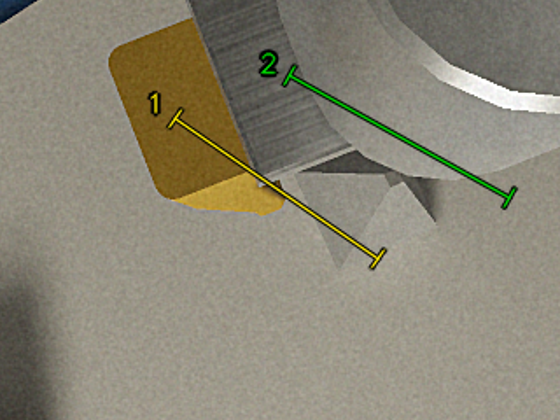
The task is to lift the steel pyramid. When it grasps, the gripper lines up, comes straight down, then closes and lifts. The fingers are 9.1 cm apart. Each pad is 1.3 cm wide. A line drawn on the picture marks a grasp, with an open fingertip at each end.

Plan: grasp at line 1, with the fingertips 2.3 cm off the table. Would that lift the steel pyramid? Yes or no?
No
